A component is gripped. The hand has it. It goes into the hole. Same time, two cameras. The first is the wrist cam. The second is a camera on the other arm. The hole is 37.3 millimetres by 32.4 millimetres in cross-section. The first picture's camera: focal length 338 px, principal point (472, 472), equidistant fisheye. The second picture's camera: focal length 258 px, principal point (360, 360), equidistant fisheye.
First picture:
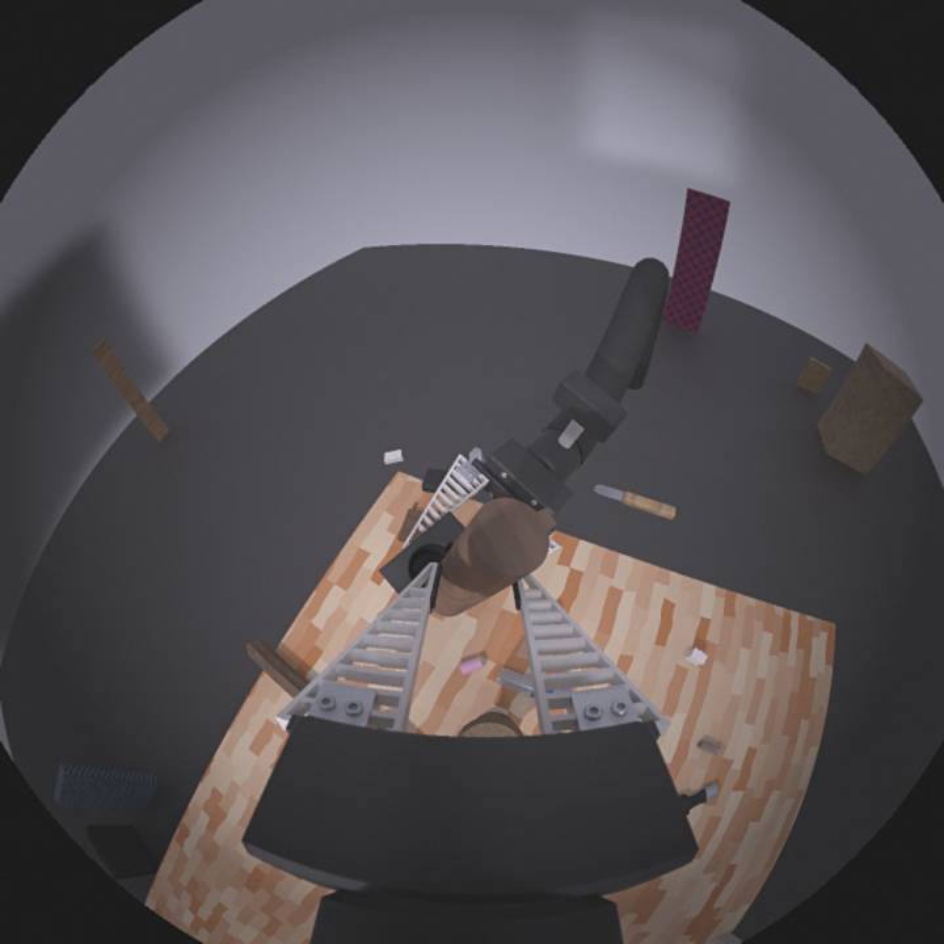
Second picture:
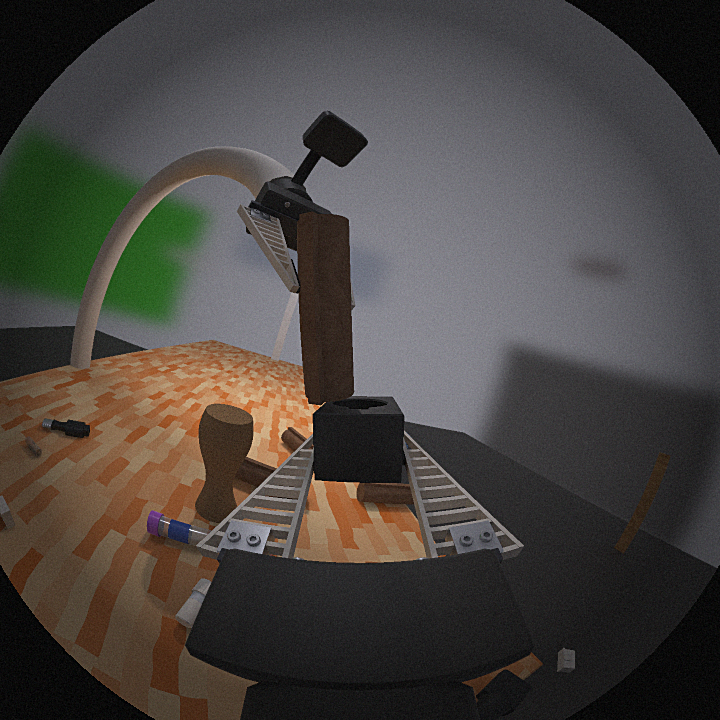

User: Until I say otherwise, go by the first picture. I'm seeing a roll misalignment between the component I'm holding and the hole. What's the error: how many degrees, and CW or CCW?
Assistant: 16° CW
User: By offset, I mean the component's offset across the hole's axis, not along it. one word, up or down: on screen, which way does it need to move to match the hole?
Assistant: up
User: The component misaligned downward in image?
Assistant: Yes
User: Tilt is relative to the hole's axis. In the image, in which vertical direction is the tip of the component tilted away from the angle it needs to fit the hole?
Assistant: Down
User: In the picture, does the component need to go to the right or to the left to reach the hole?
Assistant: It needs to go to the left.
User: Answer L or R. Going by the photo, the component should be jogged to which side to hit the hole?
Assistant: L
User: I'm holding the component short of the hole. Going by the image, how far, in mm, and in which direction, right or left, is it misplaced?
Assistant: 9.5 mm, right
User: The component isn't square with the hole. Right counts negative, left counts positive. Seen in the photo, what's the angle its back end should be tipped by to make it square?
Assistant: 11°
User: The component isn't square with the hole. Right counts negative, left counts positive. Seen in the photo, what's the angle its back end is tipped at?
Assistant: -11°
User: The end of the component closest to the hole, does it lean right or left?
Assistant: It leans left.
